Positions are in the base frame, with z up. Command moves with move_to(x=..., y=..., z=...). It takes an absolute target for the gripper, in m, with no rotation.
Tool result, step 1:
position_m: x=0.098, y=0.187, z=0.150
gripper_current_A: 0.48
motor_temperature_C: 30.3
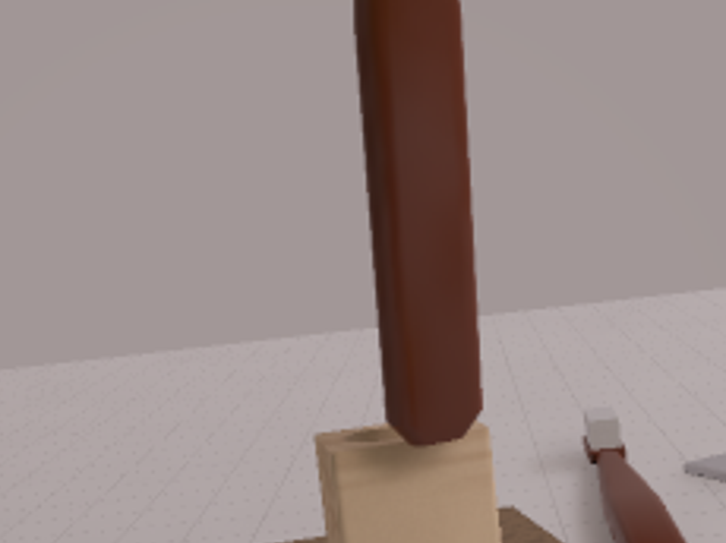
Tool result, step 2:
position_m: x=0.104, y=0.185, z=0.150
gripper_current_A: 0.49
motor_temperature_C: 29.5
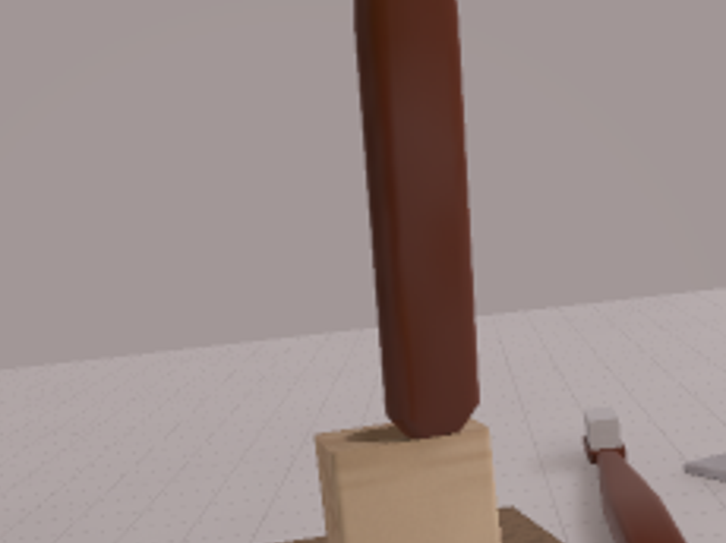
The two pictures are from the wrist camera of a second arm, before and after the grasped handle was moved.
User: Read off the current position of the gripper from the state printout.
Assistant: x=0.104, y=0.185, z=0.150

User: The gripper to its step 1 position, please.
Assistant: move_to(x=0.098, y=0.187, z=0.150)

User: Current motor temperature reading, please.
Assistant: 29.5 C

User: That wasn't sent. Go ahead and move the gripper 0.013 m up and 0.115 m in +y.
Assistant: move_to(x=0.104, y=0.300, z=0.163)
